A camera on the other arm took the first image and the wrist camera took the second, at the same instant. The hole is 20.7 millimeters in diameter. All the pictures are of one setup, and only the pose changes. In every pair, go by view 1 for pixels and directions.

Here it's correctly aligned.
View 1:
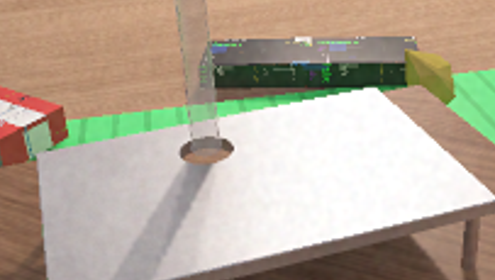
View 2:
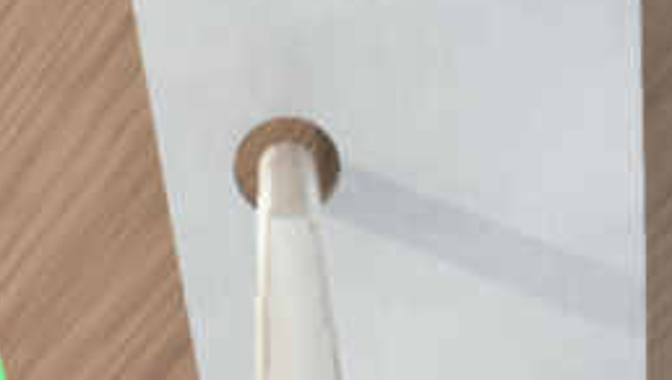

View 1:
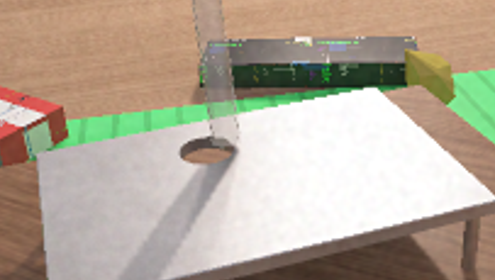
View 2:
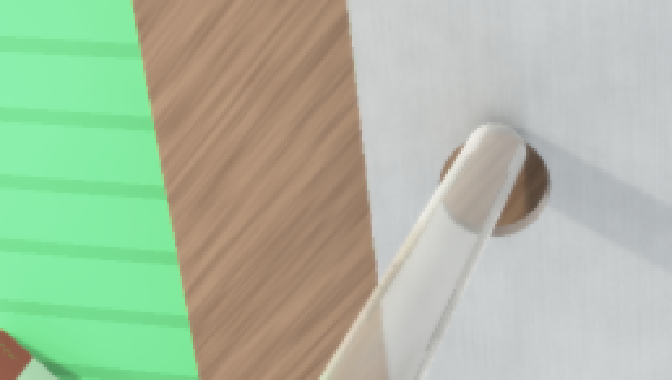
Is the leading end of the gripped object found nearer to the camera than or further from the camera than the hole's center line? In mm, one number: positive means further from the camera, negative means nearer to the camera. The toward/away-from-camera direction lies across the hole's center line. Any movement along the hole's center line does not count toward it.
+1
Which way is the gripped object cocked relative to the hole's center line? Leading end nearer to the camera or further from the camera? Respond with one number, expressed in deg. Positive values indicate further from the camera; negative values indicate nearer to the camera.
-11
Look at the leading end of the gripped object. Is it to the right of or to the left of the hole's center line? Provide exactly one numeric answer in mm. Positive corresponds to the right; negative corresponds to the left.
+8

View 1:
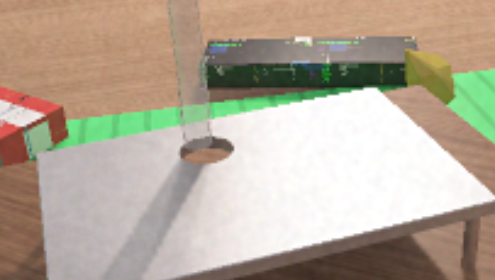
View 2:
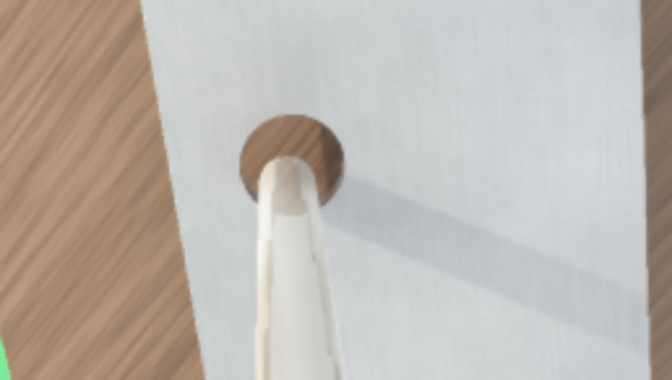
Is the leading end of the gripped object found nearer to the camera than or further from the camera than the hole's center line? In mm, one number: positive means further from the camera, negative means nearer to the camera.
+1
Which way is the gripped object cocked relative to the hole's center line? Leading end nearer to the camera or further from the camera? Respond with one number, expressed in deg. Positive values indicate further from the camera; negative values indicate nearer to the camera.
0
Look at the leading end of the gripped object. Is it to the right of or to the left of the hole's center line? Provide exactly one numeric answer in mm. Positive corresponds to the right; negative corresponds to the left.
-3

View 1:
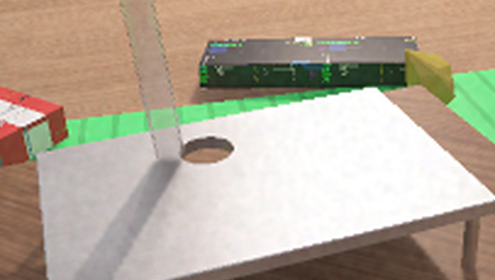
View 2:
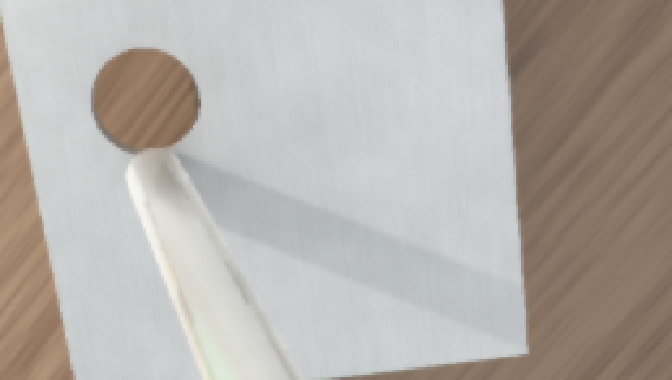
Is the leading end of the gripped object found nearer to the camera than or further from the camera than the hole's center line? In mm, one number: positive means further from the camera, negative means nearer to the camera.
-2
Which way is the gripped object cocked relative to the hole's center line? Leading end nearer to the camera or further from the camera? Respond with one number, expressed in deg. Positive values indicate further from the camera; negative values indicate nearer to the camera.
+13
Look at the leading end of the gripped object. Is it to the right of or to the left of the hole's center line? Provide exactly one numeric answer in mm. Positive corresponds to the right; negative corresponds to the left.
-14
